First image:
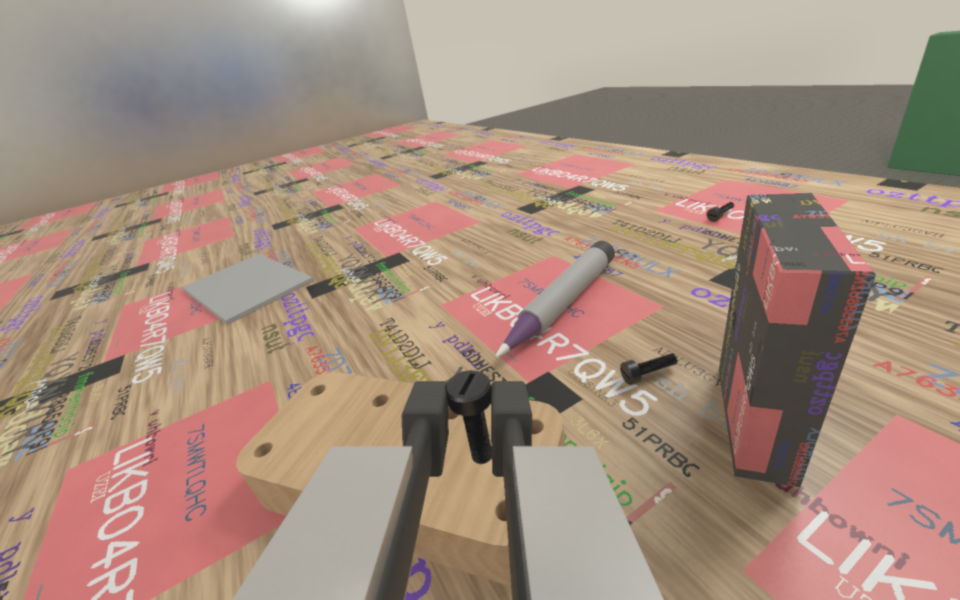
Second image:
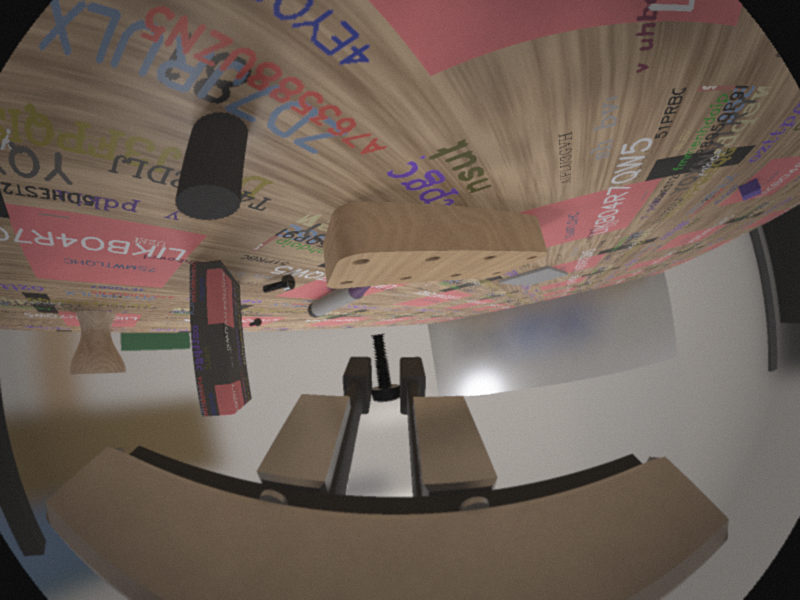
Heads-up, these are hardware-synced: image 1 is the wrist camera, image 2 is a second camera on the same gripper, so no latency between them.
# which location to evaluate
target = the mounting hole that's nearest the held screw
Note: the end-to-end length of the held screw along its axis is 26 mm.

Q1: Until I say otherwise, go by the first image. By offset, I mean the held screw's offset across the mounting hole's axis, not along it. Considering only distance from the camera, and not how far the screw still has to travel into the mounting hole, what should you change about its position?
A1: Move it farther from the camera
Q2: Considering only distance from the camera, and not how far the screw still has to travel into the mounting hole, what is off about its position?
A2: It is too close to the camera
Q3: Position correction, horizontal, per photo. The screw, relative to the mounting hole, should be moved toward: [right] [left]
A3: Right
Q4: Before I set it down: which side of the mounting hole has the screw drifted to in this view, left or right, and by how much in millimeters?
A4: Left, 3.5 millimeters
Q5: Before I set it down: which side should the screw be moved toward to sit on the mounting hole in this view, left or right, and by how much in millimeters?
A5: Right, 3.5 millimeters
